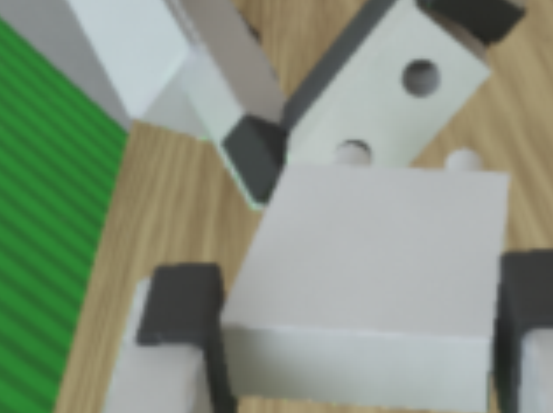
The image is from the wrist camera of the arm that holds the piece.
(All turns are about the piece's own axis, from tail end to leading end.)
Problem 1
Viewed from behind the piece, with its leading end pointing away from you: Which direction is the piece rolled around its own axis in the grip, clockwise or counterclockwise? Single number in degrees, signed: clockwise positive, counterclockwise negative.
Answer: 0
